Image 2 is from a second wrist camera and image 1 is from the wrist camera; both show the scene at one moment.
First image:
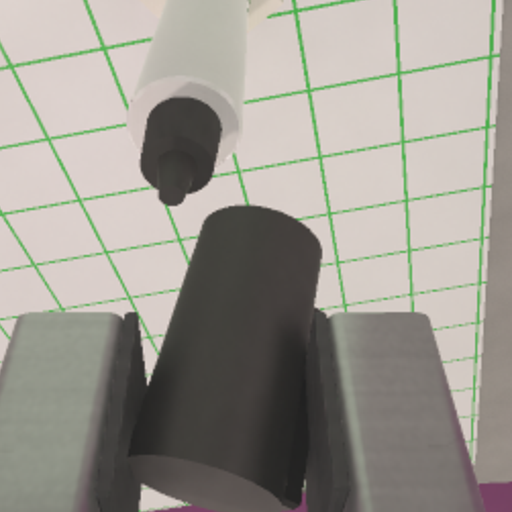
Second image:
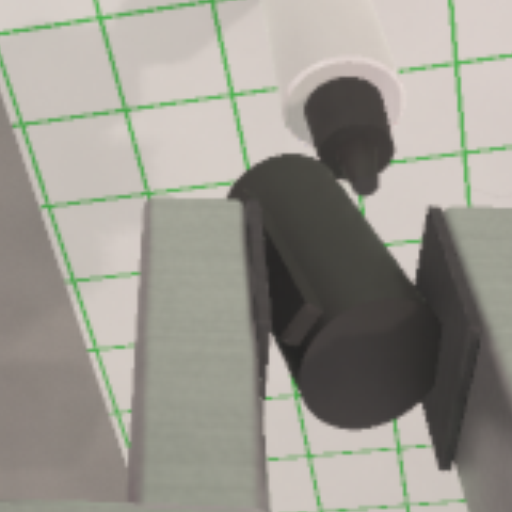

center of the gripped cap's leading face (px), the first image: [261, 242]
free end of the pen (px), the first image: [171, 196]
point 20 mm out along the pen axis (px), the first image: [148, 315]
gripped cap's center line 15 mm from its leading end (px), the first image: [234, 351]
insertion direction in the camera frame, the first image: [0.01, -0.52, 0.85]
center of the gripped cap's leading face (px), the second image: [281, 207]
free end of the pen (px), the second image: [365, 186]
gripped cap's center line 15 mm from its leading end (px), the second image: [323, 279]
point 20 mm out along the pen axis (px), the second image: [398, 307]
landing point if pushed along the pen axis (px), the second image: [275, 174]
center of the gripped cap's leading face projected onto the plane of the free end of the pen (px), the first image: [261, 210]

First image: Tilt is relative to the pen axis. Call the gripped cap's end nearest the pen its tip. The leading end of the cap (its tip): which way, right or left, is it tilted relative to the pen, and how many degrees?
Right, 11°

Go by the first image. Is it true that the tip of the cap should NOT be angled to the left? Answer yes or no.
no

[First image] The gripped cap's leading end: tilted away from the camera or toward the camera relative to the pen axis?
toward

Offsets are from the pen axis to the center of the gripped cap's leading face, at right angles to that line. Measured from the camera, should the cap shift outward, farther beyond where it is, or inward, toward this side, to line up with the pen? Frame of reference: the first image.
Inward
